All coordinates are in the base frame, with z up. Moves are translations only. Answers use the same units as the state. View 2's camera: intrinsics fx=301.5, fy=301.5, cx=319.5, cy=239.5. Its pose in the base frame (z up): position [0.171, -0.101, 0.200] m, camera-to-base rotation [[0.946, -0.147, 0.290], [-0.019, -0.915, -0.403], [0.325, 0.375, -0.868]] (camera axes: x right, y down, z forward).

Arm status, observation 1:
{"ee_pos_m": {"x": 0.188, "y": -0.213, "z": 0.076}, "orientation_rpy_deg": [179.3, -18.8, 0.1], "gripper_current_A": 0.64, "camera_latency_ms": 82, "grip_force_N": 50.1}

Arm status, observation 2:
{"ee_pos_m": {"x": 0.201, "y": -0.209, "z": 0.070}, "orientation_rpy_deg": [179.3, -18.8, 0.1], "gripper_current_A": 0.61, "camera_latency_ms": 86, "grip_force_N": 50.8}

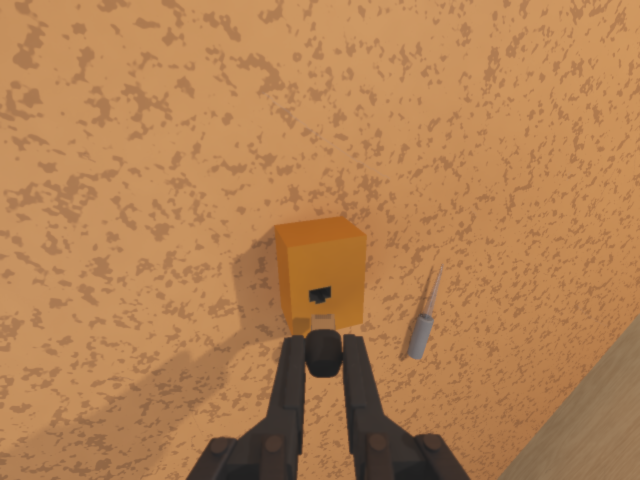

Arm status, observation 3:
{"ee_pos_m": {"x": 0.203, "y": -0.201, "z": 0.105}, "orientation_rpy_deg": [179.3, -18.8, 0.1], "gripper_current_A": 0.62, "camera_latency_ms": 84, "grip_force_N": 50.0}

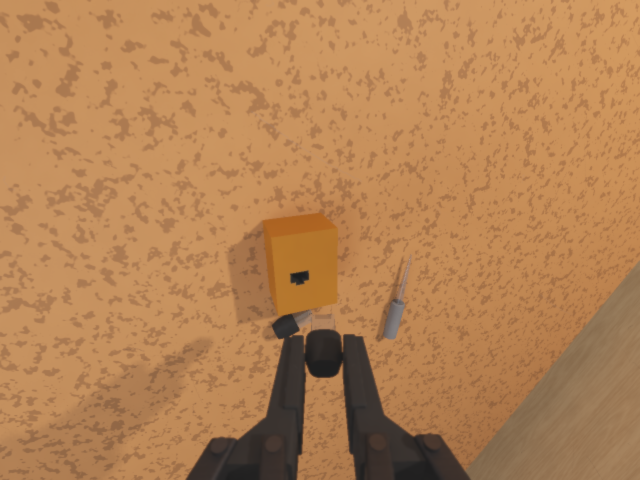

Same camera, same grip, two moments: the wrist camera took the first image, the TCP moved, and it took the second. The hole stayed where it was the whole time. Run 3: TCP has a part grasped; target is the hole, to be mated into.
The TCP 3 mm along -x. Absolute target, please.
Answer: {"x": 0.200, "y": -0.201, "z": 0.105}
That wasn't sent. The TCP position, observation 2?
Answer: {"x": 0.201, "y": -0.209, "z": 0.070}
